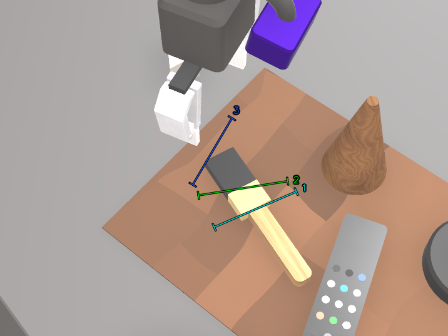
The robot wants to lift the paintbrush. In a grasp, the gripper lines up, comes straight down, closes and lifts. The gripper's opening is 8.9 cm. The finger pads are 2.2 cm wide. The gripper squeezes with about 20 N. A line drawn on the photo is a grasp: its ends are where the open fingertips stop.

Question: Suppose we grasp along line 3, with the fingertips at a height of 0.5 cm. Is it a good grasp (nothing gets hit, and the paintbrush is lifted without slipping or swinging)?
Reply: No
